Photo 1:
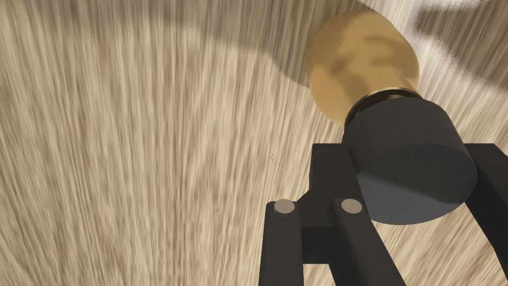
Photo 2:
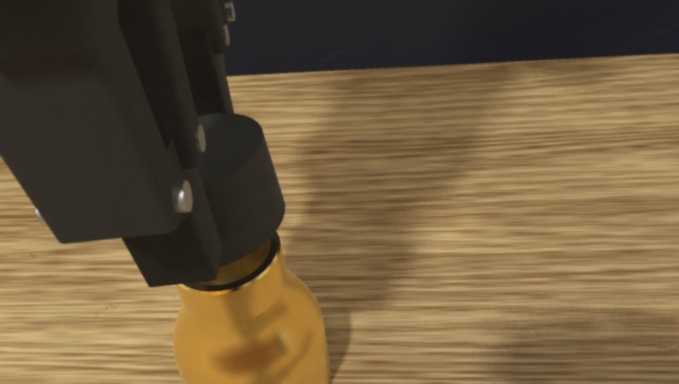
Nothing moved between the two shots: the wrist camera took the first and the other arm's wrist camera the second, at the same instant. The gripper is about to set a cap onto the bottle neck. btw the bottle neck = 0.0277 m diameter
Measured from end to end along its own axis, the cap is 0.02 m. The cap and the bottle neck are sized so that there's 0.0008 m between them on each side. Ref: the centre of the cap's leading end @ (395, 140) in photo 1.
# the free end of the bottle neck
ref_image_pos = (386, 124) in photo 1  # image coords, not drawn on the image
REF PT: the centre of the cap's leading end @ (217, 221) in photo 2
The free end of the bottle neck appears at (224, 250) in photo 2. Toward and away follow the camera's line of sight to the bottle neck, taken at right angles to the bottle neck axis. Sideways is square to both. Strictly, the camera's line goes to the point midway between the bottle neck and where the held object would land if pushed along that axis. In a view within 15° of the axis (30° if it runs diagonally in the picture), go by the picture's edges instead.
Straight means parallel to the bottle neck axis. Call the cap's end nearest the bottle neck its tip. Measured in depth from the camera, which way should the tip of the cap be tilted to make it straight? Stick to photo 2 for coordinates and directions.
Away from the camera
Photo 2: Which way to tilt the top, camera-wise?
Toward the camera.
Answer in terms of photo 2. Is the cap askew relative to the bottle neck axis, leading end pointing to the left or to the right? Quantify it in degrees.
5 degrees right
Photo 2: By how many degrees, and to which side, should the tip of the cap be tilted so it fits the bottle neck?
5° to the left
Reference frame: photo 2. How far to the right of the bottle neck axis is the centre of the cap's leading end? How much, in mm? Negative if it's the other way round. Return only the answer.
0
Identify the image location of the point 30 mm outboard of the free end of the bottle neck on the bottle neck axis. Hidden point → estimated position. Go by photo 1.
(417, 186)
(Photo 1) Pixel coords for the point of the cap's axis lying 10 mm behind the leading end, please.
(402, 162)
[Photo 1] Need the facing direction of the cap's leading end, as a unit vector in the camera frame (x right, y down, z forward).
[0.05, -0.66, 0.75]
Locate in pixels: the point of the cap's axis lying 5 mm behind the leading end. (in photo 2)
(210, 205)
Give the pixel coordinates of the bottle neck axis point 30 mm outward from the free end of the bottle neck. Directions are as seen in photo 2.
(193, 150)
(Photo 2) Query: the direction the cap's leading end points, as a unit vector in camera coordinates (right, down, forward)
[0.18, 0.79, 0.58]
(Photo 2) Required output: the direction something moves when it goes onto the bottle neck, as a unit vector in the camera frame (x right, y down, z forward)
[0.08, 0.78, 0.63]
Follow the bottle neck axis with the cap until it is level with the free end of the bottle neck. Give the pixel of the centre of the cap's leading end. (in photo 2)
(226, 249)
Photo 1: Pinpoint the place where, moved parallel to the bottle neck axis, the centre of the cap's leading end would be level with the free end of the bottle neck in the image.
(386, 123)
